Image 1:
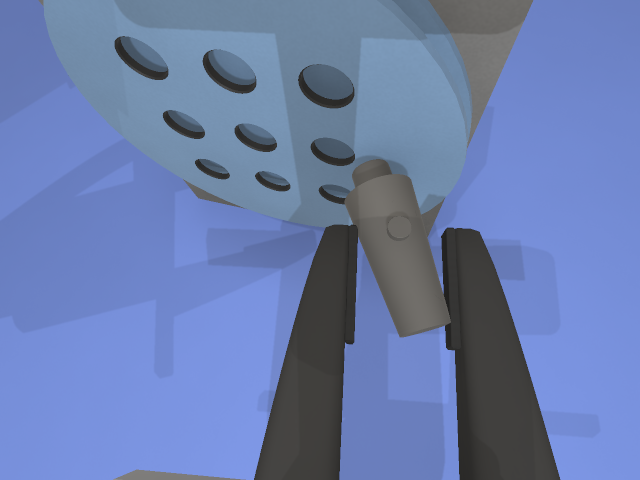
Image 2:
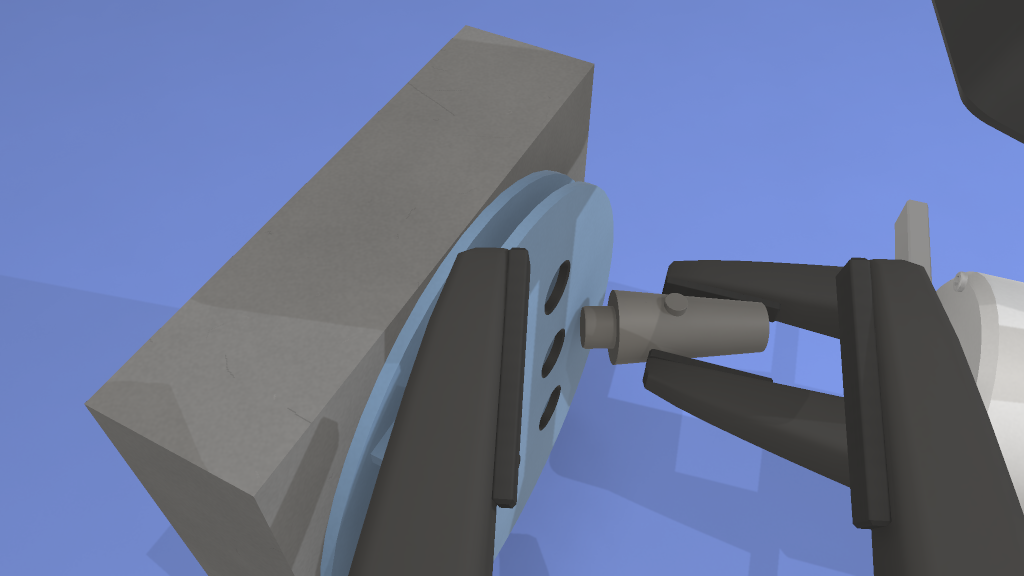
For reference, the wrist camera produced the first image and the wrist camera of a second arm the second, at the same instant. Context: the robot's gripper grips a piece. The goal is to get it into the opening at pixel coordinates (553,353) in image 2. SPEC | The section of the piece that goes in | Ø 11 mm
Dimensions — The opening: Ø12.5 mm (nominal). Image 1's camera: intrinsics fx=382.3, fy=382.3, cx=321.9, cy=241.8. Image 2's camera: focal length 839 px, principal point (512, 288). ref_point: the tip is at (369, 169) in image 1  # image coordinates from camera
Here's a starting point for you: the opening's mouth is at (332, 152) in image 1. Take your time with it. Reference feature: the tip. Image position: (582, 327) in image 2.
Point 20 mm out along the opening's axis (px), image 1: (313, 212)
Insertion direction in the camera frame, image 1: [0.27, -0.90, 0.34]
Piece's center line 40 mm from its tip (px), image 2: (735, 327)
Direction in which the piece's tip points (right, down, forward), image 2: [-1.00, 0.00, -0.06]
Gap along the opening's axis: 0.0027 m
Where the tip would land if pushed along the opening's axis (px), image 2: (573, 323)
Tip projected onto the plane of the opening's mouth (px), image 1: (371, 162)
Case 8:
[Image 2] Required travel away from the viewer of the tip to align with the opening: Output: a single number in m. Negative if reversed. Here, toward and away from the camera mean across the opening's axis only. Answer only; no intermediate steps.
-0.0076
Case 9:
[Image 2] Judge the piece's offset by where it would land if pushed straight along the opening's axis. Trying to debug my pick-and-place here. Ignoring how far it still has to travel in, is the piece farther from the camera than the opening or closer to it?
Farther
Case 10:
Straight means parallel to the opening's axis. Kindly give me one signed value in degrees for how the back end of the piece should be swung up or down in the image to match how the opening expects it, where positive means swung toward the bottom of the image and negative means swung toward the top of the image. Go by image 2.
+22°
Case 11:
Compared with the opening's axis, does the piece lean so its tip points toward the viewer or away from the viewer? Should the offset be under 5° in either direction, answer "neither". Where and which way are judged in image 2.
Toward
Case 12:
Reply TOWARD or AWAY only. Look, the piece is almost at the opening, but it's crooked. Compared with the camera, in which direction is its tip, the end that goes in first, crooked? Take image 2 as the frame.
TOWARD
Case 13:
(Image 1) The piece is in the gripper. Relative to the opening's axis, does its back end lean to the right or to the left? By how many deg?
Right, 30°
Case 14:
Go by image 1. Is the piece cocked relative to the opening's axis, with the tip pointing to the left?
Yes
